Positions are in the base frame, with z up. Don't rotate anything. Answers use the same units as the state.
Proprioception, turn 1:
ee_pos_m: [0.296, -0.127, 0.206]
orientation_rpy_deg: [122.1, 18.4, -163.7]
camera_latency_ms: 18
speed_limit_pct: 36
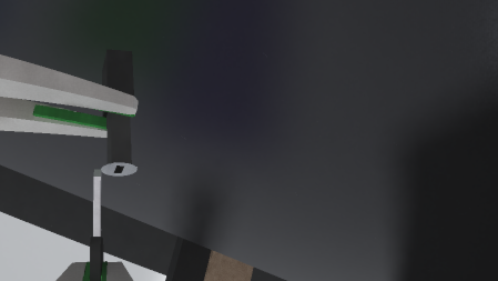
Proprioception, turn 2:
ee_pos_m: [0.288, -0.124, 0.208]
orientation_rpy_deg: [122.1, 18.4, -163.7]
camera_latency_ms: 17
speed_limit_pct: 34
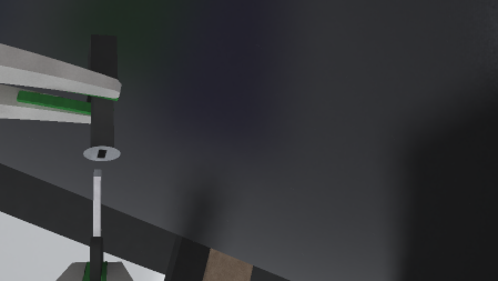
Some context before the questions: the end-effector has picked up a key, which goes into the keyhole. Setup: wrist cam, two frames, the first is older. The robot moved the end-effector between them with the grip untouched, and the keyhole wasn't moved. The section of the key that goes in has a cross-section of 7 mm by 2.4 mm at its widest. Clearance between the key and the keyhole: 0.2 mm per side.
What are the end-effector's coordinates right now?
[0.288, -0.124, 0.208]
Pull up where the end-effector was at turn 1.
[0.296, -0.127, 0.206]
